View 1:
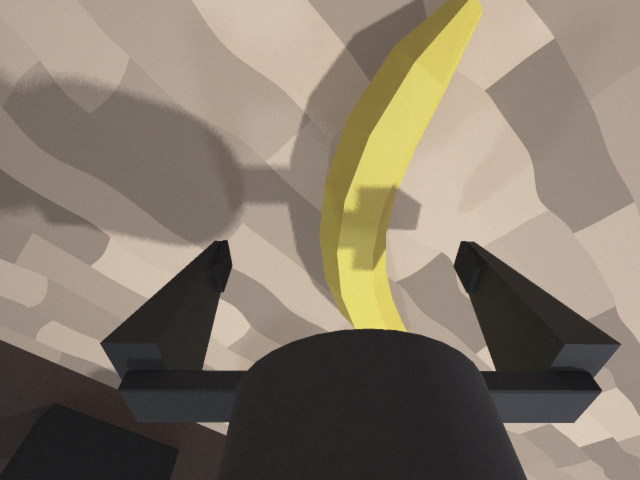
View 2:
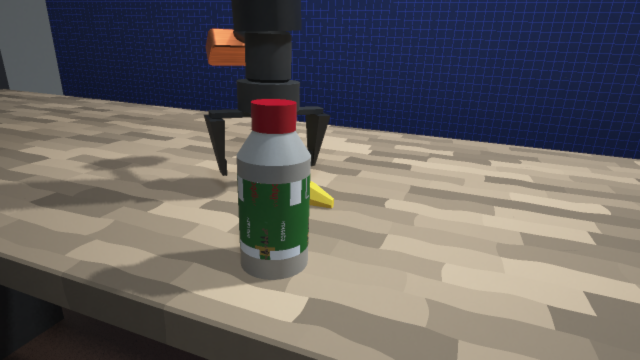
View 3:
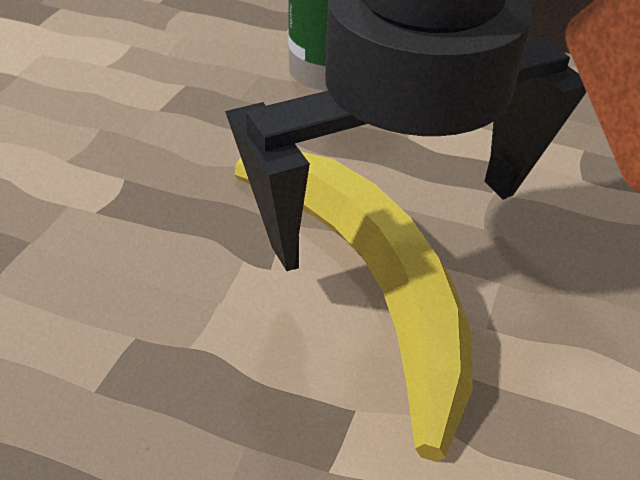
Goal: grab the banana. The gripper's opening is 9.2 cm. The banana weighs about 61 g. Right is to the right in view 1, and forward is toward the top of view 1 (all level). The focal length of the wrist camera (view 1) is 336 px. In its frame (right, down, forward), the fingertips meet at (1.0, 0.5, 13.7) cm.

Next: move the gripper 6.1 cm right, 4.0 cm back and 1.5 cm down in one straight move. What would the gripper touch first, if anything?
The banana
